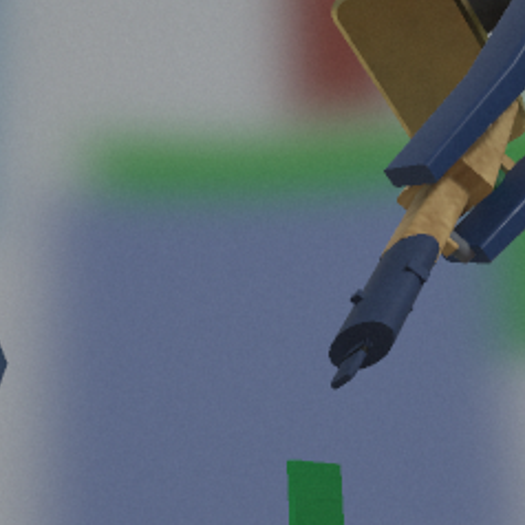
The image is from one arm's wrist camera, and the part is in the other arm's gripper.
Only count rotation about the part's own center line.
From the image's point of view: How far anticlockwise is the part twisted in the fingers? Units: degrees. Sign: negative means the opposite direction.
17.7
